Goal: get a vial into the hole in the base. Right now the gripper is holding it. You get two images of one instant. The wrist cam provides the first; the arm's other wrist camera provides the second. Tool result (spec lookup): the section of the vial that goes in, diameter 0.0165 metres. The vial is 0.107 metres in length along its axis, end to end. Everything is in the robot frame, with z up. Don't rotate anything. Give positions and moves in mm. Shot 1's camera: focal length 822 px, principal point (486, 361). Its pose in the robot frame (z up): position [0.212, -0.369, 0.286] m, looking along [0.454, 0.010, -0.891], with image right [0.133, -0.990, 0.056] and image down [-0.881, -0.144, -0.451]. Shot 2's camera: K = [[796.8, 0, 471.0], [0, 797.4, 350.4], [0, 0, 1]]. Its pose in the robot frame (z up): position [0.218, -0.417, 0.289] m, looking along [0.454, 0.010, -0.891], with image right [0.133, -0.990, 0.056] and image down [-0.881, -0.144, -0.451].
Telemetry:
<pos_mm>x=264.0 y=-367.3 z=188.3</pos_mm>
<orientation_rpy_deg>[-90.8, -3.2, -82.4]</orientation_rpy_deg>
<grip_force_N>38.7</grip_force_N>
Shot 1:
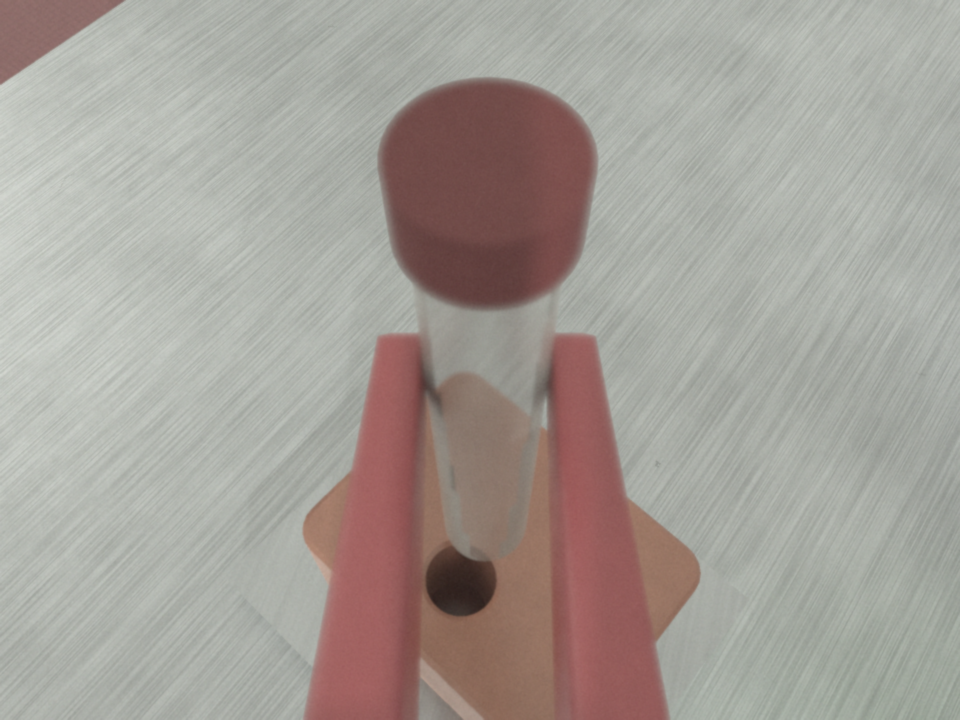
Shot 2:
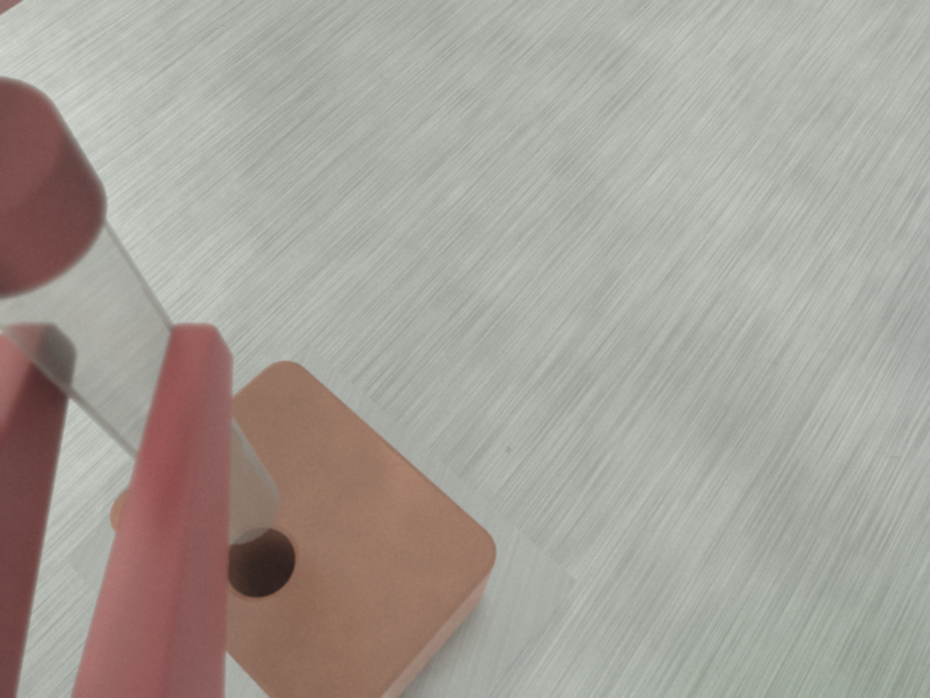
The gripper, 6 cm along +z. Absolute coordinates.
x=264.0 y=-367.3 z=248.3
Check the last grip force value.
38.7 N
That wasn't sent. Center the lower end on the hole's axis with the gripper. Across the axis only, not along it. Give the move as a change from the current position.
x=-2.6 y=3.4 z=0.0
